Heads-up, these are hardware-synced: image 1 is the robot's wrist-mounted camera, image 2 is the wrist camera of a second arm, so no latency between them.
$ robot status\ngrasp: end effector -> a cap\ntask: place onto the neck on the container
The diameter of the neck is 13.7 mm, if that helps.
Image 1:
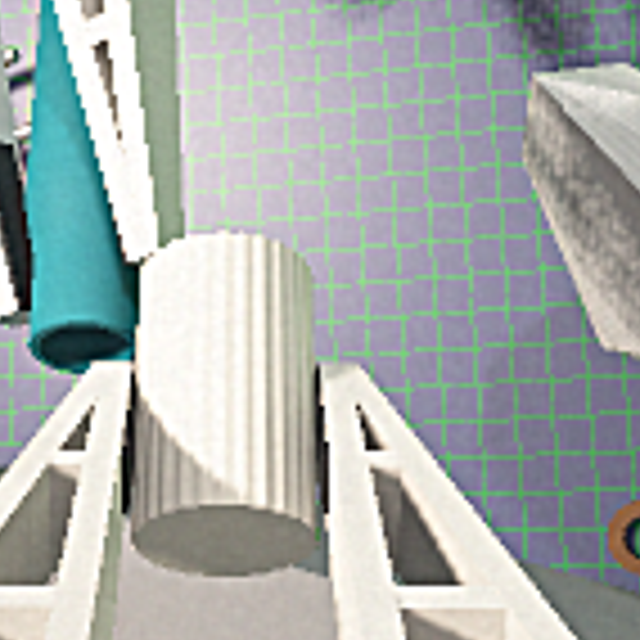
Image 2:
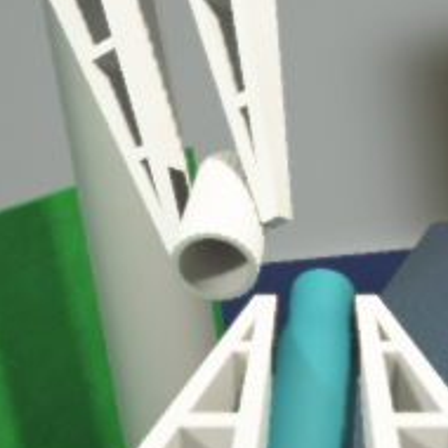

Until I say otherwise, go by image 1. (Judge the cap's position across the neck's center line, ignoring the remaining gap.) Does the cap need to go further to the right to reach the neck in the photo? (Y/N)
N
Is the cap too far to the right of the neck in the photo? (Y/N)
Y
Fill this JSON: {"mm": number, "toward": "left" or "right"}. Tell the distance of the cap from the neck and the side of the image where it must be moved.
{"mm": 16, "toward": "left"}
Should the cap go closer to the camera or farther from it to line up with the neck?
Farther
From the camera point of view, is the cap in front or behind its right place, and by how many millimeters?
In front, 18 mm
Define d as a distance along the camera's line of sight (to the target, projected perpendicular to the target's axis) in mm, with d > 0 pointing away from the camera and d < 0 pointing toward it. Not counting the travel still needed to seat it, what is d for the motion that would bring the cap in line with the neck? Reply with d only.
18
